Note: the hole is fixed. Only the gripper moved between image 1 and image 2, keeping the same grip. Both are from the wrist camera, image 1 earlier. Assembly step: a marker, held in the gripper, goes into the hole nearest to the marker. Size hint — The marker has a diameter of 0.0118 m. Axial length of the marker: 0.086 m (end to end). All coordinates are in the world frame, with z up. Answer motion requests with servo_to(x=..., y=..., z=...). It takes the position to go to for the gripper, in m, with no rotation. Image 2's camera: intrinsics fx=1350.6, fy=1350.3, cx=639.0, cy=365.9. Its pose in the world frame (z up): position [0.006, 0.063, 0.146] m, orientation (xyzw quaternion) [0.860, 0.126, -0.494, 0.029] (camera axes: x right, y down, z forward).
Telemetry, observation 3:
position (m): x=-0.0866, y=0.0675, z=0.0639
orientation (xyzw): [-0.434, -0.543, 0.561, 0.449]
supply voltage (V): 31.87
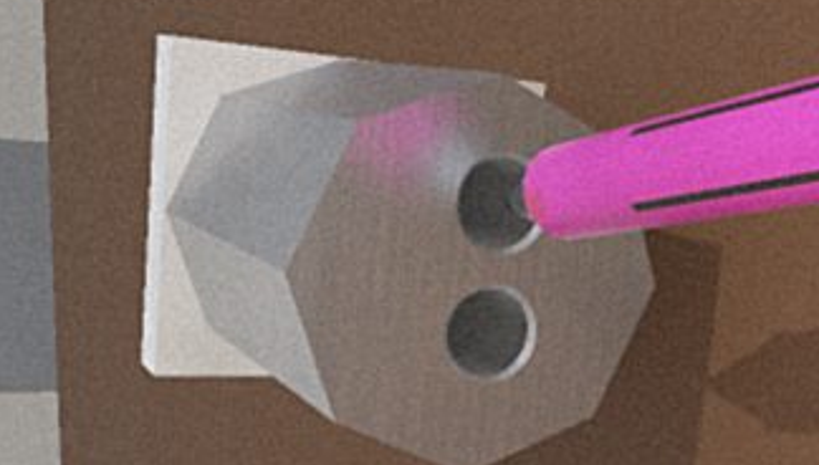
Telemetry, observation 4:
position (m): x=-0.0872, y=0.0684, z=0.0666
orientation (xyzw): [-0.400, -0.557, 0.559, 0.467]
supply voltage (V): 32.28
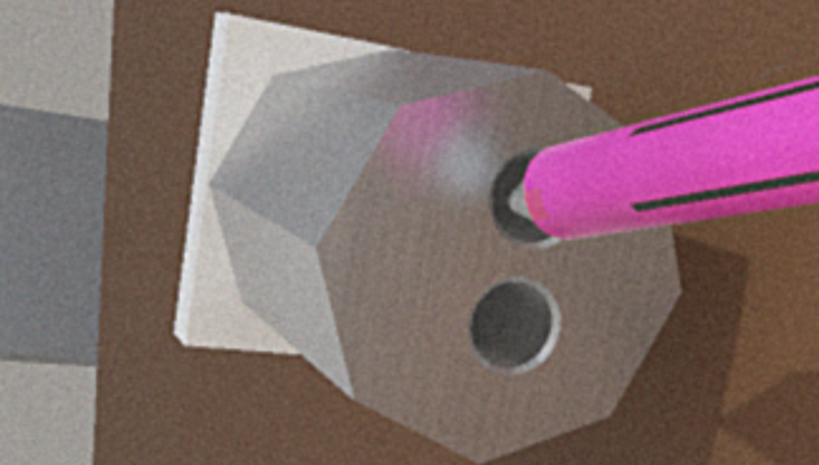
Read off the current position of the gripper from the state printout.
x=-0.0872, y=0.0684, z=0.0666
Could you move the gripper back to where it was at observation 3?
servo_to(x=-0.0866, y=0.0675, z=0.0639)
